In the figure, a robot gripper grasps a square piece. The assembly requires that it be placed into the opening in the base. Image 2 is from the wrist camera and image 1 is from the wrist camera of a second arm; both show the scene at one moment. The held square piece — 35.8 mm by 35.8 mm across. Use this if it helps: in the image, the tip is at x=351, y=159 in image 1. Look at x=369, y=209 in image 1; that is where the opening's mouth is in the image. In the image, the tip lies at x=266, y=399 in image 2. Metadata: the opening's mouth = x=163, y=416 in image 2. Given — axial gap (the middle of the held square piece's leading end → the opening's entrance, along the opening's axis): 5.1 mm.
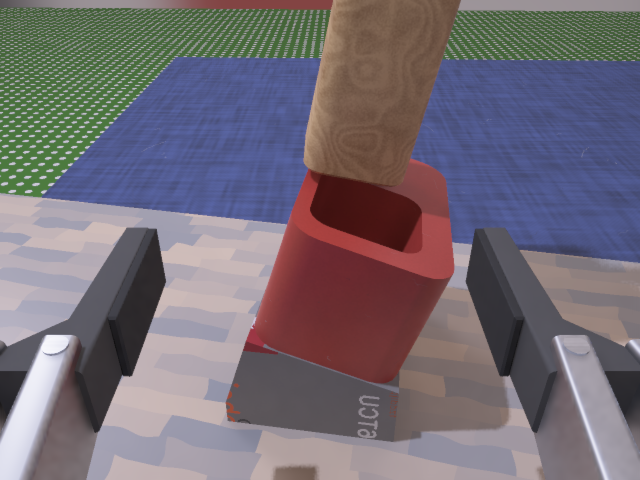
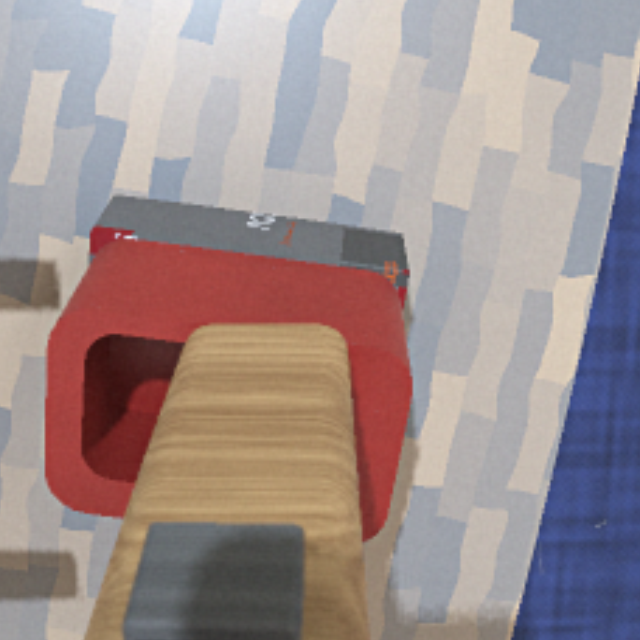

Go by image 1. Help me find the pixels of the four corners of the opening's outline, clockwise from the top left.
x=323, y=167, x=421, y=202, x=422, y=259, x=306, y=218

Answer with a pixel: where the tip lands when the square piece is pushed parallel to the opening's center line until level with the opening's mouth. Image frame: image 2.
x=267, y=389

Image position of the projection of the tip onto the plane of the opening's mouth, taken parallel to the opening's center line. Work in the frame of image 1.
x=347, y=171

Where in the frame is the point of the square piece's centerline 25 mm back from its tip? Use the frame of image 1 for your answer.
x=368, y=94

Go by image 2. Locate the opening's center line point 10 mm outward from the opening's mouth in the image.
x=157, y=437

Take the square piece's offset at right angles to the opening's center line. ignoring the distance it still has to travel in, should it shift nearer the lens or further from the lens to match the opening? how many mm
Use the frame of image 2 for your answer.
further from the lens, 12 mm

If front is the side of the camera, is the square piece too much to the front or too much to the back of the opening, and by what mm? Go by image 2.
Too much to the front, 12 mm.

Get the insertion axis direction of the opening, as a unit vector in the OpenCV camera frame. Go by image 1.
[-0.29, 0.79, 0.53]

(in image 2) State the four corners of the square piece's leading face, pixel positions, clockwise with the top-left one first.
x=188, y=328, x=342, y=328, x=341, y=467, x=195, y=467

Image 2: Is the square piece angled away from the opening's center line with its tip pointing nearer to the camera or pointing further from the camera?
further

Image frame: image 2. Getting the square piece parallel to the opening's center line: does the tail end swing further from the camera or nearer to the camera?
further

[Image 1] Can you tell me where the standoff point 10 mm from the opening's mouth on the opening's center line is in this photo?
x=379, y=185

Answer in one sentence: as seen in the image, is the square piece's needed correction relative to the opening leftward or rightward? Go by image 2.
Its needed correction is leftward.

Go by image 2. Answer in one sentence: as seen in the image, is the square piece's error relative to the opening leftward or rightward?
Its error is rightward.

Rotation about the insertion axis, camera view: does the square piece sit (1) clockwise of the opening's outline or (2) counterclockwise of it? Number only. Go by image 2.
2

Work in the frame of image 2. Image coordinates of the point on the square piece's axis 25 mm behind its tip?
x=261, y=446
